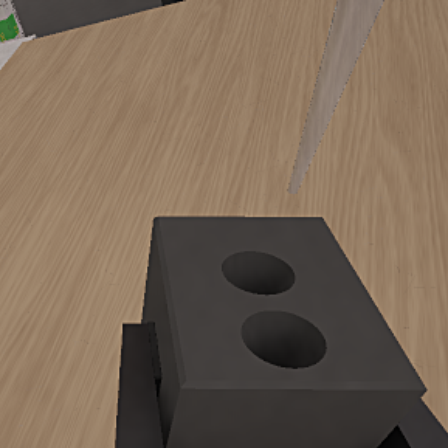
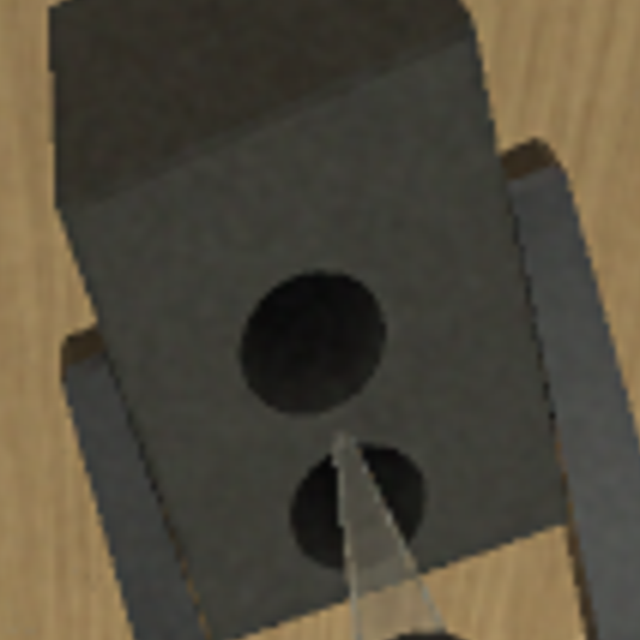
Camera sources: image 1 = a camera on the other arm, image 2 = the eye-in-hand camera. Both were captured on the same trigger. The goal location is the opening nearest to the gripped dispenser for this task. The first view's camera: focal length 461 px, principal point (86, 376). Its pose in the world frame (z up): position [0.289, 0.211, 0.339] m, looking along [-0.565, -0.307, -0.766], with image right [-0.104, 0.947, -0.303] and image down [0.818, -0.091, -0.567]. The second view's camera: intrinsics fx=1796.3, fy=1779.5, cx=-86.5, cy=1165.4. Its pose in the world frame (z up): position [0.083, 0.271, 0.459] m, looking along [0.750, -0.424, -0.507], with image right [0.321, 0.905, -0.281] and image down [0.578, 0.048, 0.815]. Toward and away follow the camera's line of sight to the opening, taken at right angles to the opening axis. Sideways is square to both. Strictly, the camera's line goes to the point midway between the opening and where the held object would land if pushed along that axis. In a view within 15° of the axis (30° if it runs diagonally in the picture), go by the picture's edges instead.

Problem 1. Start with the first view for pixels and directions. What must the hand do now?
It's lined up and straight, so slide it straight in.
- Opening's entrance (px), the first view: (258, 272)
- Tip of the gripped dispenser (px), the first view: (292, 191)
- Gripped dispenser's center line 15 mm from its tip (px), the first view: (320, 110)
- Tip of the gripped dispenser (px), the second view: (342, 439)
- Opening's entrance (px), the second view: (312, 345)
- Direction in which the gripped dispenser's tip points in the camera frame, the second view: [0.04, -0.73, 0.68]
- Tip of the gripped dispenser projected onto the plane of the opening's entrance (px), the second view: (320, 361)
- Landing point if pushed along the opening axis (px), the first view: (262, 277)
